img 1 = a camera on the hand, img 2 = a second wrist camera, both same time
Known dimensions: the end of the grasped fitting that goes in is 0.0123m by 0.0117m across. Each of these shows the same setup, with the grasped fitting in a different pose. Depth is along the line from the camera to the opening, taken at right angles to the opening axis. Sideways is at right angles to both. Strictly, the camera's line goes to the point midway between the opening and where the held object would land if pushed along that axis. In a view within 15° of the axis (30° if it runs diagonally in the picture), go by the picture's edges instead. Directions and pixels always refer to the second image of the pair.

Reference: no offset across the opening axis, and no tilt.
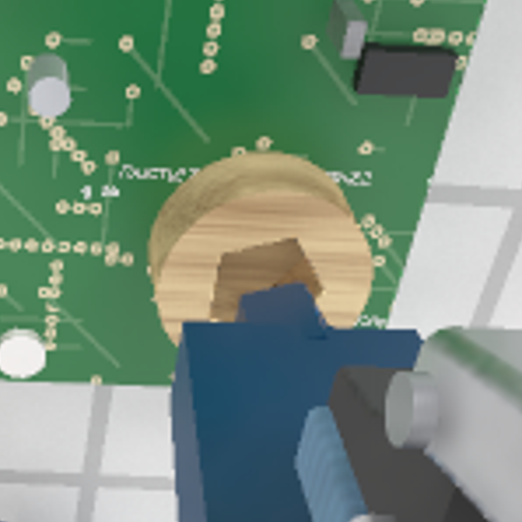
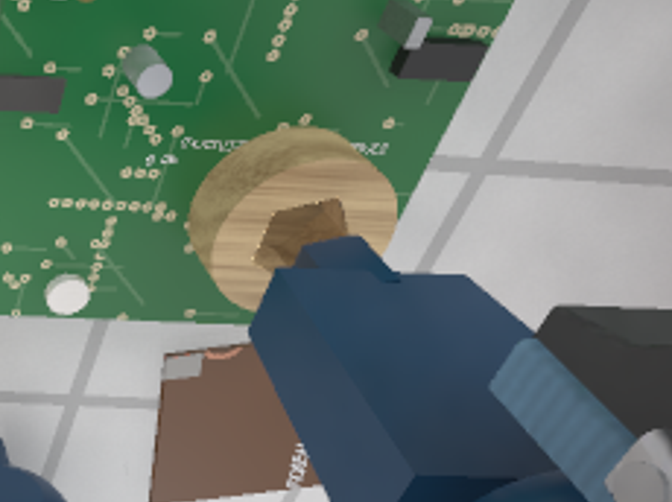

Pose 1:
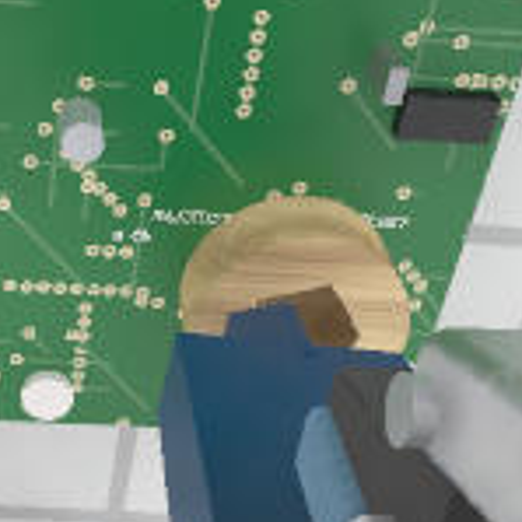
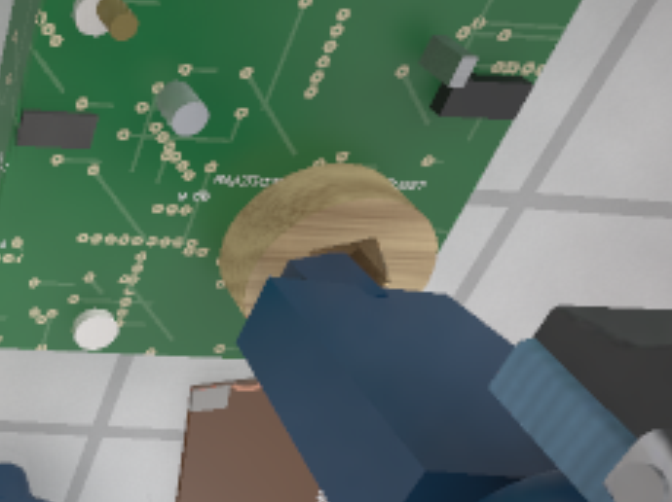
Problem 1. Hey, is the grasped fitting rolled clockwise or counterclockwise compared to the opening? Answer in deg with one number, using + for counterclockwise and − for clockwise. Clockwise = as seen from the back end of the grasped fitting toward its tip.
-4
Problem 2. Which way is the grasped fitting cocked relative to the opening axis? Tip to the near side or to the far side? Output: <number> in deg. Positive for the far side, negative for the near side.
0
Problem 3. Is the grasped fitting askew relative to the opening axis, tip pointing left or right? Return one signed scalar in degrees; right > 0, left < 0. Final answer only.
-4
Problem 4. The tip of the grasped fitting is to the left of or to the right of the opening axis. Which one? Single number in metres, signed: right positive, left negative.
-0.004
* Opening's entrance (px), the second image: [339, 279]

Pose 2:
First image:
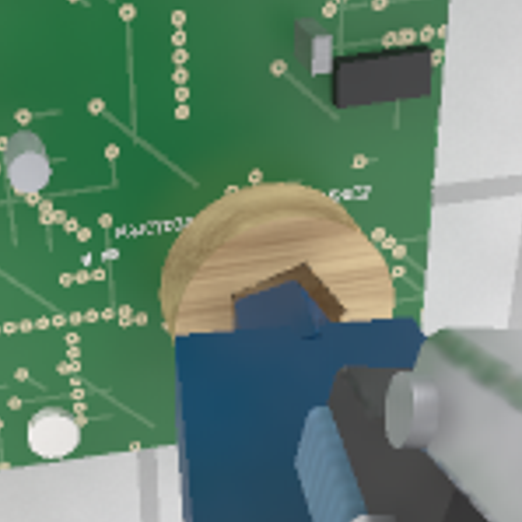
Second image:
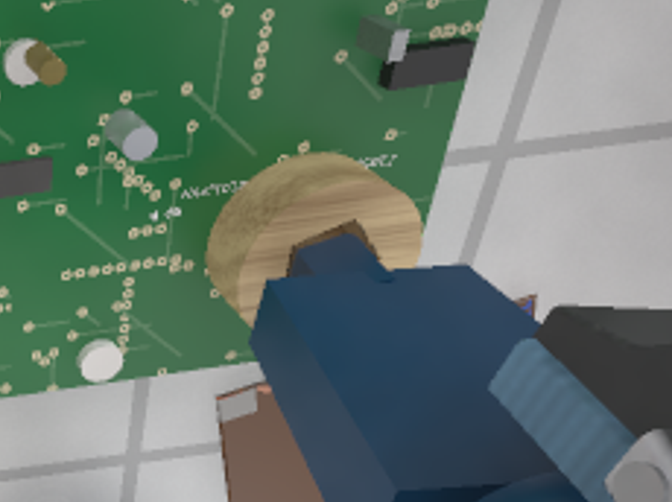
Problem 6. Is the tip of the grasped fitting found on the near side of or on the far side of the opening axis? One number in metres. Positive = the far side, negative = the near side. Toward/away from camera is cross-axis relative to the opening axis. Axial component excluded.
-0.002
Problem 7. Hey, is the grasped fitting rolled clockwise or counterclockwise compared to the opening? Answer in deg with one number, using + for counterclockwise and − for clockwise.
-2
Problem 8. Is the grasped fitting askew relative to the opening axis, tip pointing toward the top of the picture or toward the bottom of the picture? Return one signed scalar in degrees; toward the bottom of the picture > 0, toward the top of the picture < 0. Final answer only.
-6
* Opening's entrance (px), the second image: [329, 267]

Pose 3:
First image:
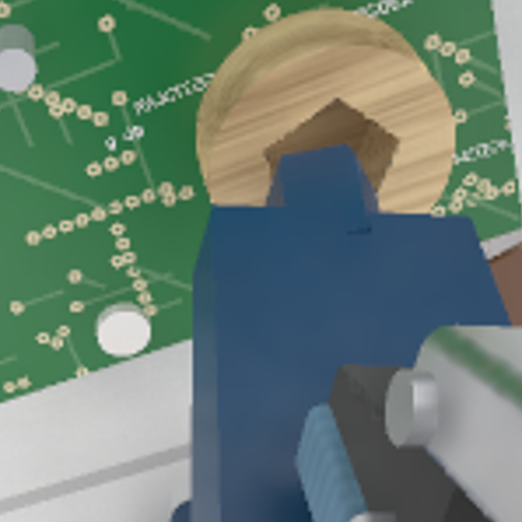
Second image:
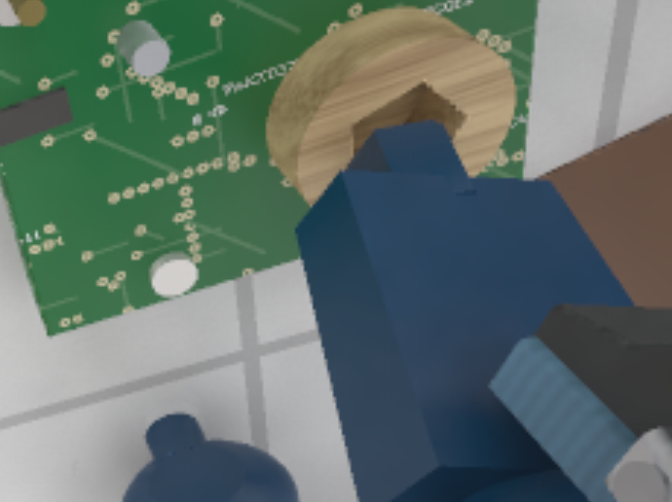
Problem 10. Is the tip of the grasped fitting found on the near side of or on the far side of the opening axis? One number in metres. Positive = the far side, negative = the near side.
-0.001
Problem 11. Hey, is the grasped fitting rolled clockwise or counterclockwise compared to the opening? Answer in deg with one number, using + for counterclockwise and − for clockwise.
-26
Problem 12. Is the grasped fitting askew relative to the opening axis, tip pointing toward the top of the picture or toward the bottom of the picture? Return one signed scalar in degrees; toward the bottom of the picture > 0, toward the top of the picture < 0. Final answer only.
-16
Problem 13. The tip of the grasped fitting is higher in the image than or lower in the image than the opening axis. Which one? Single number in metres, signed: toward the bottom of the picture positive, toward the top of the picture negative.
0.002
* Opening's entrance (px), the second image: [403, 138]

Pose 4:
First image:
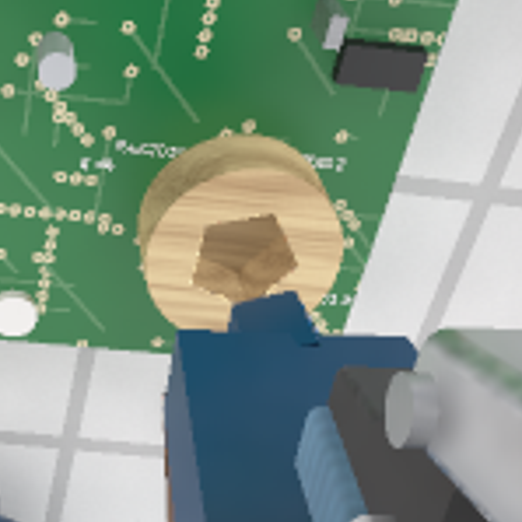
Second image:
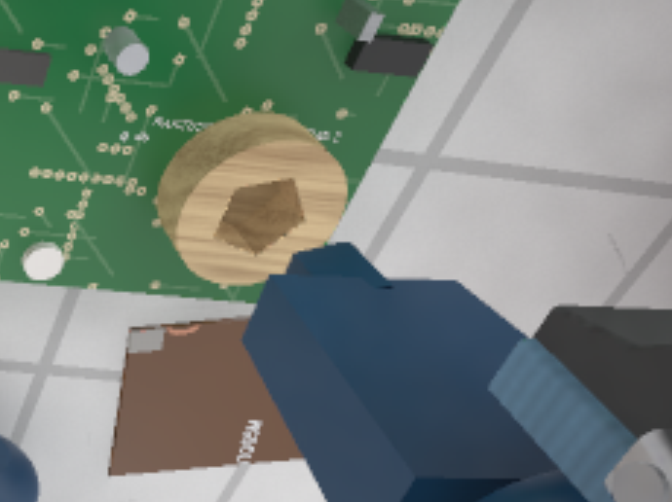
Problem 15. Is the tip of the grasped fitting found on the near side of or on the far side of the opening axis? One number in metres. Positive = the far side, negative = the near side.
-0.002
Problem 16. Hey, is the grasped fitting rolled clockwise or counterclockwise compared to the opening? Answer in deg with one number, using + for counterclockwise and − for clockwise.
3
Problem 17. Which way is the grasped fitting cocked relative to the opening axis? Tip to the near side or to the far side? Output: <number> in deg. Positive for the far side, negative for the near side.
0
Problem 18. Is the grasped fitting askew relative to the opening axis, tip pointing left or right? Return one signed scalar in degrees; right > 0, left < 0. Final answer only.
-2
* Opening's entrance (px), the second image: [260, 216]

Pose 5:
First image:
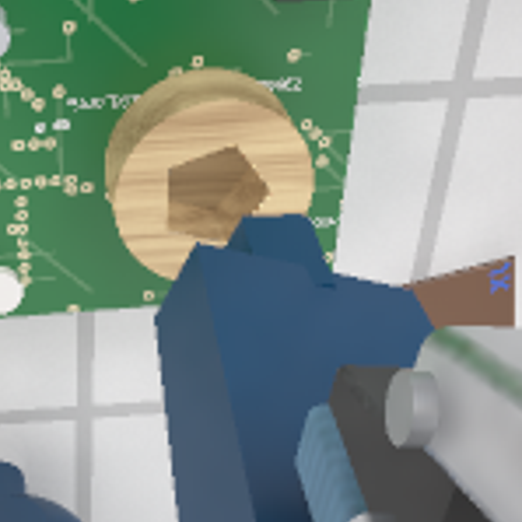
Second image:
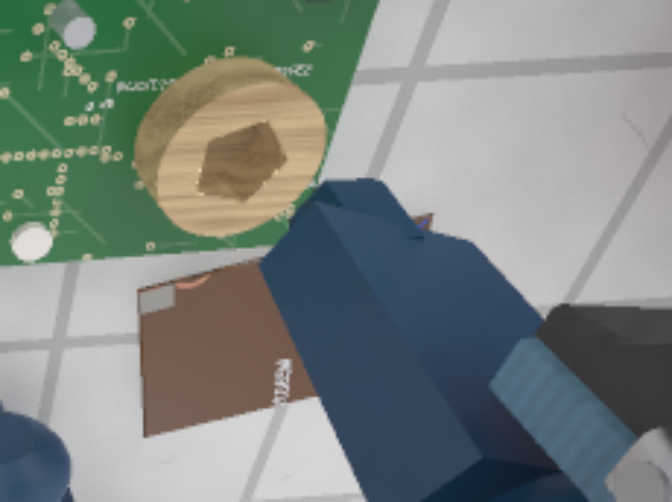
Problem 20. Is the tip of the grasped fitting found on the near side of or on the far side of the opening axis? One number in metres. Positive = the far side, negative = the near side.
-0.004
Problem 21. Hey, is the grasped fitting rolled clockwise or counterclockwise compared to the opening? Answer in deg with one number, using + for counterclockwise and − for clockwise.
-20
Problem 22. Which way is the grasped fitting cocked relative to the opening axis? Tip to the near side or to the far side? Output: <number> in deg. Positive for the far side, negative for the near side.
-7
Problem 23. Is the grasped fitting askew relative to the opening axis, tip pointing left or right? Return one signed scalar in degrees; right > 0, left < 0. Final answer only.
7
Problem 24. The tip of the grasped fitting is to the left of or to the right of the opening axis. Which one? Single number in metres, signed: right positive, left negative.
0.005
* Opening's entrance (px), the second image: [240, 164]
